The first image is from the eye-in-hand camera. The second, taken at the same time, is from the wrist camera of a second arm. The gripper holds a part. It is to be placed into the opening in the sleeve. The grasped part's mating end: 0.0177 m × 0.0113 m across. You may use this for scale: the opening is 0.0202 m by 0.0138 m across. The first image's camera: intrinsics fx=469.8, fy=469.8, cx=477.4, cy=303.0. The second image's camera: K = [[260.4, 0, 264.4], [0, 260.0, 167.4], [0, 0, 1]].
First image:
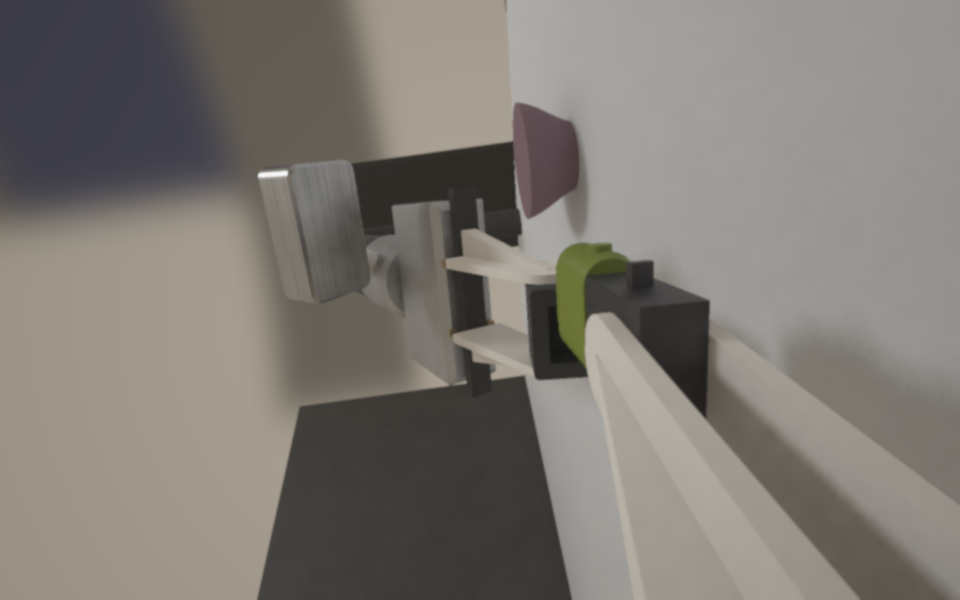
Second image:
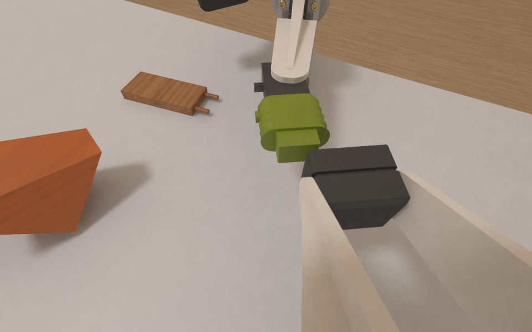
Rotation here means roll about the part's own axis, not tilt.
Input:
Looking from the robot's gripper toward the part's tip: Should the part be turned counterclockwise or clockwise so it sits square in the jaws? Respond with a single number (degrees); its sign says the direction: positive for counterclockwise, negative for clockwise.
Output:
+0.6
